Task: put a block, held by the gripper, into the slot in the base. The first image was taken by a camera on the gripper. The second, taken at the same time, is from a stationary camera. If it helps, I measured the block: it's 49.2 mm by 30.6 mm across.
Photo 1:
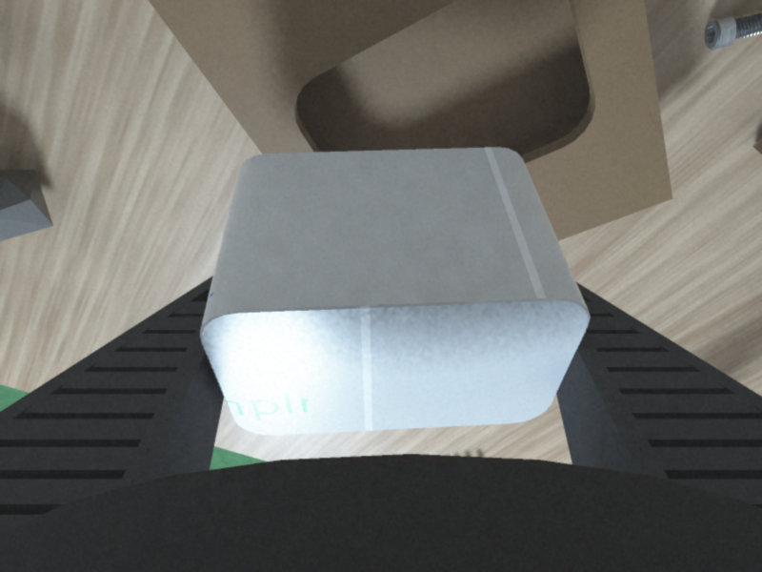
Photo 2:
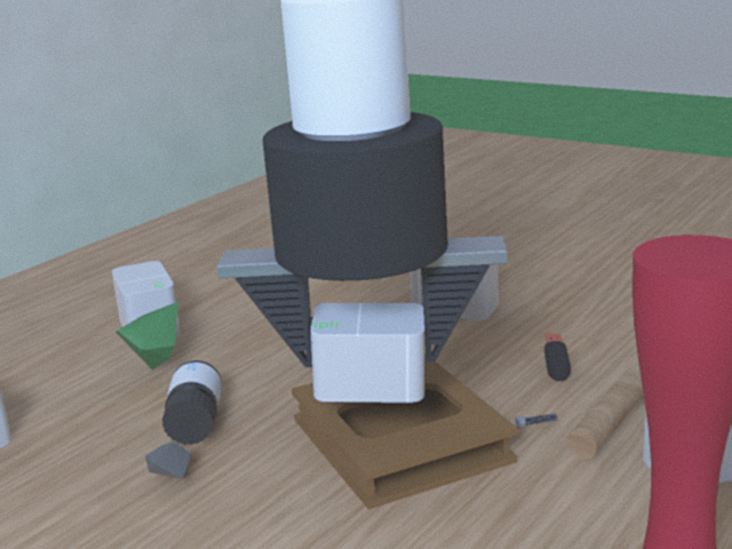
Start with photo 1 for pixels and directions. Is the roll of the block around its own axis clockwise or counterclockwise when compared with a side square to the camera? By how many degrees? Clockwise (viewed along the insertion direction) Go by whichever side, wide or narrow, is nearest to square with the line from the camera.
4° clockwise

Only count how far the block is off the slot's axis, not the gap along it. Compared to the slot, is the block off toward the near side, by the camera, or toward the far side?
Toward the far side, 9 mm.

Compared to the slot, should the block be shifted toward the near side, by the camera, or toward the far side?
Toward the near side, 9 mm.

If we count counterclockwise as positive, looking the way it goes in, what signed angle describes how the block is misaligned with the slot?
-27°

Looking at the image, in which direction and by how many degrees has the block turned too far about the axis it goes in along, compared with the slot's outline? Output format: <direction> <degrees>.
clockwise 27

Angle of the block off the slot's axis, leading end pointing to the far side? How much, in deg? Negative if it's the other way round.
-4

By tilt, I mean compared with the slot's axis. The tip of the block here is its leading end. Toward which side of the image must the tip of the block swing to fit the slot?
Right

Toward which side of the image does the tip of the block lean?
Left

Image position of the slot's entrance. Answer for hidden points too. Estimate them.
[444, 114]

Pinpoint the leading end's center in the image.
[382, 222]

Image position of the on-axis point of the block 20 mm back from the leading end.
[389, 303]

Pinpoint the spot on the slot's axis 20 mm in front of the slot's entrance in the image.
[456, 166]

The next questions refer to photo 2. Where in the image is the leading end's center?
[369, 383]

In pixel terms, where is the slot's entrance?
[399, 409]

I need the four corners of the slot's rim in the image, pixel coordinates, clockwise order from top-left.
[331, 407], [432, 379], [469, 410], [363, 441]

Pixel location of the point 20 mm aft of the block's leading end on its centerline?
[368, 345]

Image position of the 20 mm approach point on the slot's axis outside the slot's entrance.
[397, 371]

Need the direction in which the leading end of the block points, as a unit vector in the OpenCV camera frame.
[0.02, 0.90, 0.43]

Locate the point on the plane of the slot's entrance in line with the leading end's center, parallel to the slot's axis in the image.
[372, 422]

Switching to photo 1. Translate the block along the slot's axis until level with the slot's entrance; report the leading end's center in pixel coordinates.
[381, 166]

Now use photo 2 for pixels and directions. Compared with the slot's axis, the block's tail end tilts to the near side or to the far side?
near side
